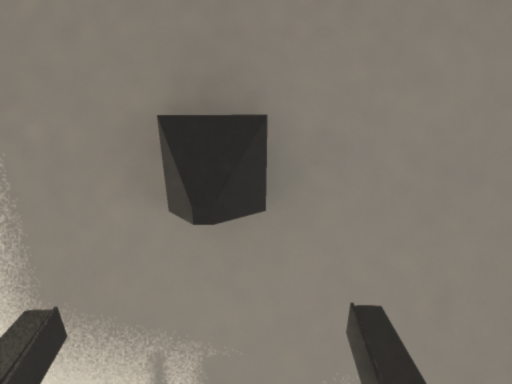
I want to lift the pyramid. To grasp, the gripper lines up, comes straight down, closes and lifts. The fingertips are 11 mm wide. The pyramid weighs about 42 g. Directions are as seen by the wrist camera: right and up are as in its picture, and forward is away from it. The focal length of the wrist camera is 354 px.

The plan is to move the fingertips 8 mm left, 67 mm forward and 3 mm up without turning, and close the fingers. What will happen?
The fingers miss it, and close on air.

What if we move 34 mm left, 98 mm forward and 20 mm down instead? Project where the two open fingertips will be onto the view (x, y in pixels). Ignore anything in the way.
[98, 293] and [238, 291]

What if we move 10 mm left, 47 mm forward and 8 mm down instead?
[102, 298] and [292, 296]
